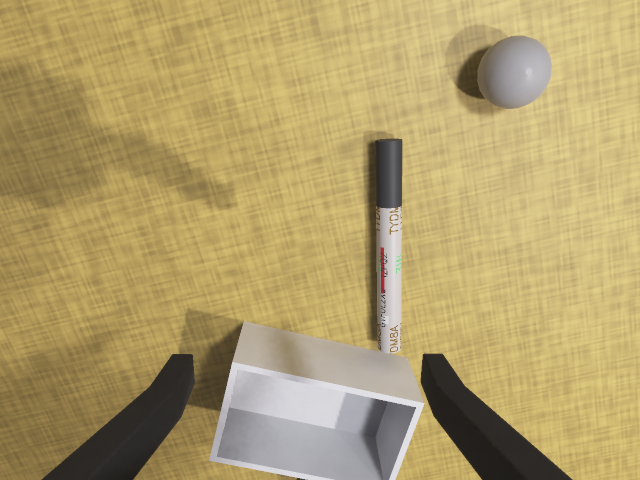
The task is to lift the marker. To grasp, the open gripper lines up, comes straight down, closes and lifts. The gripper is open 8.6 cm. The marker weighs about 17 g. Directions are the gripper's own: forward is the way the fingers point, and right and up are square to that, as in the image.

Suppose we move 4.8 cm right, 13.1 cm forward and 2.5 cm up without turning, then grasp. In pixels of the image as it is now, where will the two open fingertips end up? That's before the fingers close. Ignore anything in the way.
[317, 216] and [453, 217]

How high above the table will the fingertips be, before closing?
0.8 cm

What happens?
It's held firmly, and lifts cleanly.

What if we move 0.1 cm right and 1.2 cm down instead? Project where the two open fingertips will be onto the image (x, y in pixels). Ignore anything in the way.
[198, 396] and [421, 395]

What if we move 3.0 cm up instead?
[188, 297] and [427, 297]

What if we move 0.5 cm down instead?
[194, 380] and [420, 379]

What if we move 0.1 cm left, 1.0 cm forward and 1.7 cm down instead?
[201, 393] and [411, 392]

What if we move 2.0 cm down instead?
[197, 414] and [417, 413]

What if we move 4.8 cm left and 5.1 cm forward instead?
[118, 309] and [298, 309]
